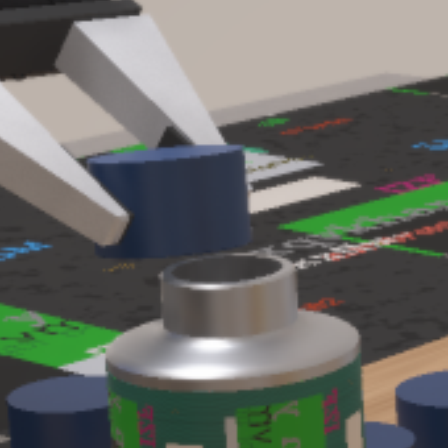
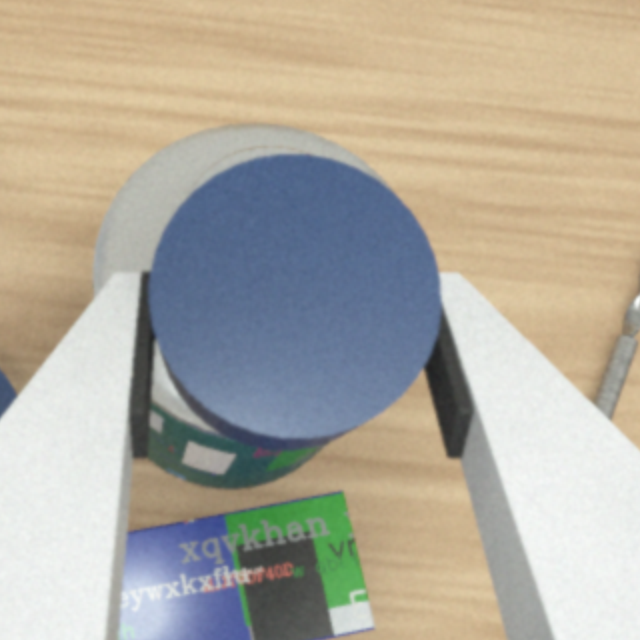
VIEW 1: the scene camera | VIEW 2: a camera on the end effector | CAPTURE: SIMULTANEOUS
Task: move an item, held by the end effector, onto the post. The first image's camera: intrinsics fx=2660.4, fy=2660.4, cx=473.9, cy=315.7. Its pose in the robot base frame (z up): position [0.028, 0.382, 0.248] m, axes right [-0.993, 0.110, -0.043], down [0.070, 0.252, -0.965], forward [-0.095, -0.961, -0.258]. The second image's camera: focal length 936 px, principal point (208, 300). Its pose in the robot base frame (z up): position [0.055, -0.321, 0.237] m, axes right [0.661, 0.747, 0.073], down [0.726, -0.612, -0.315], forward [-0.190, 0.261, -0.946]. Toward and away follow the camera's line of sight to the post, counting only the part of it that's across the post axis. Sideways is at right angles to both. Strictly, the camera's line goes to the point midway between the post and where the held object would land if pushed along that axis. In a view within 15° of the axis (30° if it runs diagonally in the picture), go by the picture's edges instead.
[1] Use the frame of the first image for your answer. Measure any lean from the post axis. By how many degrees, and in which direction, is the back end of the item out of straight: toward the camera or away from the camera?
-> 7°, away from the camera
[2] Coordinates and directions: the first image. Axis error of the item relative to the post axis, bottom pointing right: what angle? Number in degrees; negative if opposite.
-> 1
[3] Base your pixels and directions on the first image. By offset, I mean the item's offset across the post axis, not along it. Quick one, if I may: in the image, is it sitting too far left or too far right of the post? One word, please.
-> left
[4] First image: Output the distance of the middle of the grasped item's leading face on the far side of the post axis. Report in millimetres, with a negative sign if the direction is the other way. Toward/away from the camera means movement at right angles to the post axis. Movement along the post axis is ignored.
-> 11.8
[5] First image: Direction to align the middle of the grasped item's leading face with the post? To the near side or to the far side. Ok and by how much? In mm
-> near side, 11.8 mm
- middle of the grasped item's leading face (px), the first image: (174, 248)
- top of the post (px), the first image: (227, 268)
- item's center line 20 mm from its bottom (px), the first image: (166, 169)
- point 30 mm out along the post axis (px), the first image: (219, 150)
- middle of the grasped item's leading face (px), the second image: (281, 326)
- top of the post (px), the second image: (277, 233)
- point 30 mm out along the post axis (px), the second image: (308, 150)
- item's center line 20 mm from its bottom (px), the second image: (292, 297)
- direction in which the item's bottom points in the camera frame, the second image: [0.00, 0.23, 0.97]
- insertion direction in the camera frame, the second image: [-0.07, 0.31, 0.95]
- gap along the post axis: 3.5 mm
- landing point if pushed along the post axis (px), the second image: (278, 332)
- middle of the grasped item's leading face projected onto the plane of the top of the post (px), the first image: (175, 261)
